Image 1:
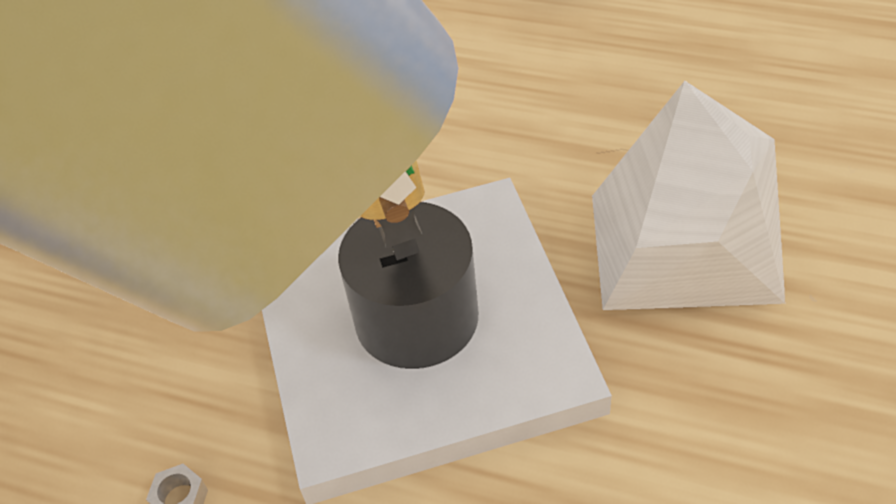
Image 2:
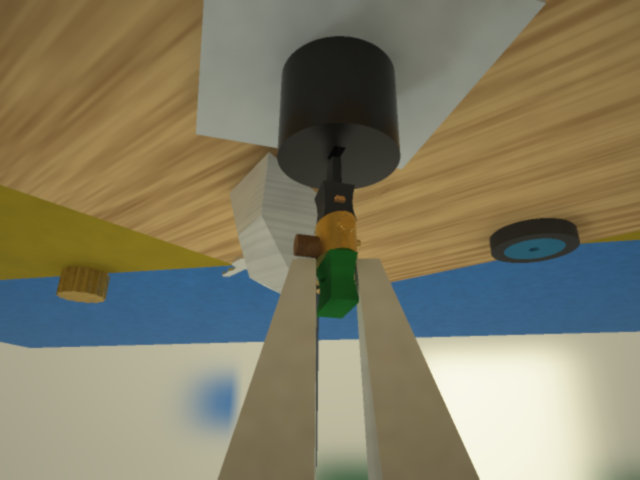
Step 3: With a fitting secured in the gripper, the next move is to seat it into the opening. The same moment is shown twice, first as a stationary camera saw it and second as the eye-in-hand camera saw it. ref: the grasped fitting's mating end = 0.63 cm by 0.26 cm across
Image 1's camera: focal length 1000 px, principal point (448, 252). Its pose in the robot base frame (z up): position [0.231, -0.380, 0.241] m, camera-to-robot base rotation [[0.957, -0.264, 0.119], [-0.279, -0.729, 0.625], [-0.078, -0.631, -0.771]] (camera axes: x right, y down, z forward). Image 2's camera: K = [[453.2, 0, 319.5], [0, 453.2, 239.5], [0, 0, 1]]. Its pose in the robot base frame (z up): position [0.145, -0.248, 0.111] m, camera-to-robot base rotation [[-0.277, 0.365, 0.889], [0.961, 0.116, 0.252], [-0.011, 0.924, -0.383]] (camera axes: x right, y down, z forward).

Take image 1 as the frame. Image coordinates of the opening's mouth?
(393, 259)

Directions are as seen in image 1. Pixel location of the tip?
(407, 252)

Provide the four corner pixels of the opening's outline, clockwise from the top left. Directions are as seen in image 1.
(379, 258), (405, 251), (408, 260), (382, 268)

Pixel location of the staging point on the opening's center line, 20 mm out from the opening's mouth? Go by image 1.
(384, 208)

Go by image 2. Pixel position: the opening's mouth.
(336, 153)

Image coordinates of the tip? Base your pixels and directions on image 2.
(333, 163)

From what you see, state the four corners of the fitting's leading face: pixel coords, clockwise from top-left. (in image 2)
(332, 155), (341, 157), (334, 170), (326, 168)

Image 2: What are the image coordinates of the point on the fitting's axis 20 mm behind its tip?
(334, 223)

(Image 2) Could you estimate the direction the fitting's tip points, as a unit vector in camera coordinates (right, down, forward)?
[0.00, -0.89, 0.46]

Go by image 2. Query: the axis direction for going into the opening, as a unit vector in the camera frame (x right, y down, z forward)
[0.01, -0.92, 0.38]

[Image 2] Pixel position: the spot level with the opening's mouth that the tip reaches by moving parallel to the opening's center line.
(333, 160)

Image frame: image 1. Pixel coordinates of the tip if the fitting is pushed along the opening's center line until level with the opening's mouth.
(407, 254)

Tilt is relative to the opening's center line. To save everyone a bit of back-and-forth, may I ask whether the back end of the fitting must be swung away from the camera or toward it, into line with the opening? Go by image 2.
Away

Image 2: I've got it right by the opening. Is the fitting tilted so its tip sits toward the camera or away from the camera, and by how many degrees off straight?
Tip away from the camera, 4.6°

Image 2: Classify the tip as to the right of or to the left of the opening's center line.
left

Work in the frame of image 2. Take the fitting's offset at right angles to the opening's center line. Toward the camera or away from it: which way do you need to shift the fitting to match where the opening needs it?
Toward

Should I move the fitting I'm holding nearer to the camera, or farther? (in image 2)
I should move it nearer.

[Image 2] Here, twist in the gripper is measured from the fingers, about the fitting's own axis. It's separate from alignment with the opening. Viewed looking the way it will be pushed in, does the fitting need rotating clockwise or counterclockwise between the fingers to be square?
counterclockwise

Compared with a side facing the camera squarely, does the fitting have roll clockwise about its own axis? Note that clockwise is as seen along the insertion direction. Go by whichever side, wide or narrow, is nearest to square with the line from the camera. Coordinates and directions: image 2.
yes

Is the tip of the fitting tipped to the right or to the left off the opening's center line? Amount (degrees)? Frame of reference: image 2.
1.1° left

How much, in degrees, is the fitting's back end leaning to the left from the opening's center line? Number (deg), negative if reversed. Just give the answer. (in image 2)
-1.1
